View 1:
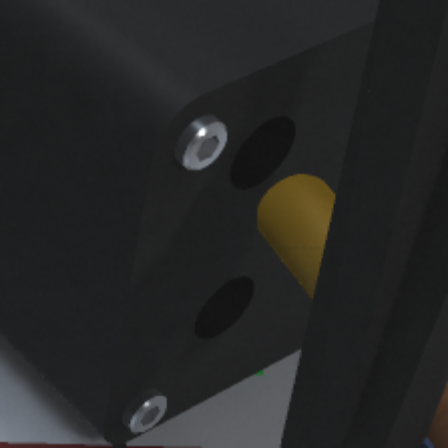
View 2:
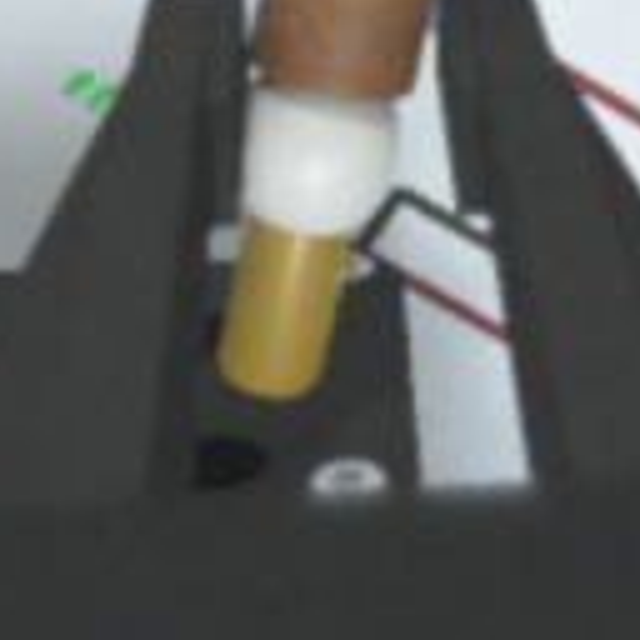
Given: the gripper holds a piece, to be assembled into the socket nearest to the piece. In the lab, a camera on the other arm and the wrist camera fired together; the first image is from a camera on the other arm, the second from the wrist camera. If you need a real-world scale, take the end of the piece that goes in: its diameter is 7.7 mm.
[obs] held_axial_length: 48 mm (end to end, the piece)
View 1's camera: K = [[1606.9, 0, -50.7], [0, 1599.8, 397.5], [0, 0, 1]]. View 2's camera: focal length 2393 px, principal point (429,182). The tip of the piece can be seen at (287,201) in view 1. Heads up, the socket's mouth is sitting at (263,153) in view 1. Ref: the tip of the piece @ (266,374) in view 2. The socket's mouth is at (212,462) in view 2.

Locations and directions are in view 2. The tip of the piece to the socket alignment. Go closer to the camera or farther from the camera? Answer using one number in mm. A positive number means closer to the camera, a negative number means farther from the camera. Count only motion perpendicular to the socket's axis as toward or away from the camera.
-1.8
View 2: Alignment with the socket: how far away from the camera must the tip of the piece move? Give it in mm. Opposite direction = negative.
1.8
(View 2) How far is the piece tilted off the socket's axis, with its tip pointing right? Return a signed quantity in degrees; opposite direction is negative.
-14
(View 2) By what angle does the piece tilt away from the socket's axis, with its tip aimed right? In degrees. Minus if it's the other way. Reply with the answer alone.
-14
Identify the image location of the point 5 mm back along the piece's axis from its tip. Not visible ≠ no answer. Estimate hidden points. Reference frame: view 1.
(313,234)
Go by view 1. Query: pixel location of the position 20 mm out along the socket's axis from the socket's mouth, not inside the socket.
(406,267)
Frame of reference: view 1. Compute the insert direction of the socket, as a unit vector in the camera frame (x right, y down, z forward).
[-0.58, -0.62, 0.53]
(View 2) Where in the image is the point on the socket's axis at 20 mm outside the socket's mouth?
(195,220)
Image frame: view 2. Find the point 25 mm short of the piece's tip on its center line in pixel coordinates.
(332,62)
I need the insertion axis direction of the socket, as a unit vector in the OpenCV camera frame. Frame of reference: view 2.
[0.03, 0.93, 0.38]
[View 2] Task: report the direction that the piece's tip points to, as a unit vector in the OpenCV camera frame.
[-0.21, 0.91, 0.37]
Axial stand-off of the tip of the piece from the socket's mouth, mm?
8.0 mm
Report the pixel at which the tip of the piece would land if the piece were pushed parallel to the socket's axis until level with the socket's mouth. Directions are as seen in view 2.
(272,469)
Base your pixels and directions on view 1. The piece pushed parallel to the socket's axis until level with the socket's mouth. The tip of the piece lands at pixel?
(232,156)
